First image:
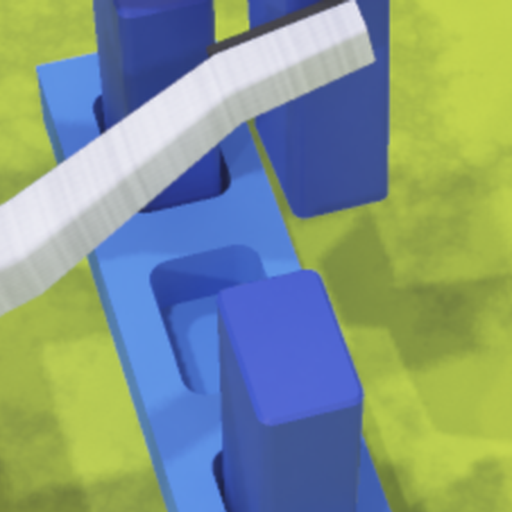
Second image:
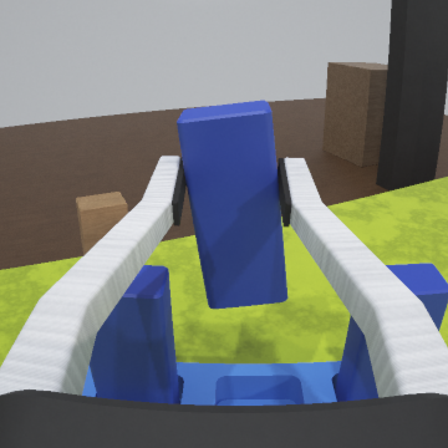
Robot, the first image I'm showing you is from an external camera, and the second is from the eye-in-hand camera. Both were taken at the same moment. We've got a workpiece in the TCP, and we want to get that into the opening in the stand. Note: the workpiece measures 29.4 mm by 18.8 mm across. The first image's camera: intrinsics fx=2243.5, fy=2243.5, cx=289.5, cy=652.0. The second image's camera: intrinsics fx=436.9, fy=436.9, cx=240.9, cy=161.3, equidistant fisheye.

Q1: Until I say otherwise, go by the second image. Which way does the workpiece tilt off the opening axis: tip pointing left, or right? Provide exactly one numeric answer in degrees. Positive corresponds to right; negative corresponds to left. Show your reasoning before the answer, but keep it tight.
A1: Tip at (247, 292)
50 mm back along its center line: (231, 169)
If it were straight, that would be at (251, 168)
The difference has a component of 19.6 px left
At about 3.0 px/mm, that's 19.6 / 3.0 = 6.5 mm
Its upper end leans asin(6.5 / 50) = 7° that way, so its tip points right
So: 7

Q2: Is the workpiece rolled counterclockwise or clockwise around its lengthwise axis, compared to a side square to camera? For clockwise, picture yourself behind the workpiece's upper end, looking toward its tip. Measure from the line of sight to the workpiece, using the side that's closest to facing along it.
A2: Clockwise

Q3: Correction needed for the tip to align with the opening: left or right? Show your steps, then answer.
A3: Tip at (247, 292), opening at (259, 396)
Gap along the axis ≈ 35.5 mm
Pushed straight in, it lands at (245, 359)
Its miss has a component of 15.8 px left
Scale that way ≈ 2.47 px/mm
Offset = 15.8 / 2.47 = 6.4 mm
So: Right

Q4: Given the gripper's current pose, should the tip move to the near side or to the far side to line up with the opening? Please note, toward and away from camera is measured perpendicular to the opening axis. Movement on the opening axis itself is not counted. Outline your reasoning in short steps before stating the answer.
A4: The second image: tip at (247, 292), opening at (259, 396)
The first image: tip at (320, 160), opening at (221, 318)
Let g be the gap along the axis, d the offset away from the second image's camera, and s the offset to the right in the second image
s ≈ -6.4 mm
In the second image it looks 39.3 mm out along the axis: 0.66 g + 0.75 d + 0.02 s = 39.3
In the first image it looks 19.9 mm across the axis (right is positive): 0.98 d + 0.18 s = 19.9
Solving: g = 35.3 mm, d = 21.5 mm
So: Near side

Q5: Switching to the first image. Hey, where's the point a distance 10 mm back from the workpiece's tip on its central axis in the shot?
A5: (319, 120)

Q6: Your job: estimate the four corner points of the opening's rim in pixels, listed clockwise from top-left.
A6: (143, 265), (253, 239), (301, 372), (188, 399)

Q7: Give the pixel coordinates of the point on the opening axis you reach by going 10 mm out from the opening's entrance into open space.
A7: (220, 288)

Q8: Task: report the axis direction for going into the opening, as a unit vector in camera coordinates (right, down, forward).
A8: [-0.01, 0.46, 0.89]

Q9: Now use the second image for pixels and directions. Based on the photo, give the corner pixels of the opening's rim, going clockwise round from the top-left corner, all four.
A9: (216, 375), (299, 374), (306, 417), (214, 418)

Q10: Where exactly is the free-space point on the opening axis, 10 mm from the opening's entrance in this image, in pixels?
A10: (260, 379)

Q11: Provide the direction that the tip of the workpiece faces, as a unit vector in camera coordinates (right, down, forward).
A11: [0.11, 0.94, 0.31]

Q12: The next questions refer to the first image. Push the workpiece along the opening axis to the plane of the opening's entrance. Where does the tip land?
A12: (317, 274)
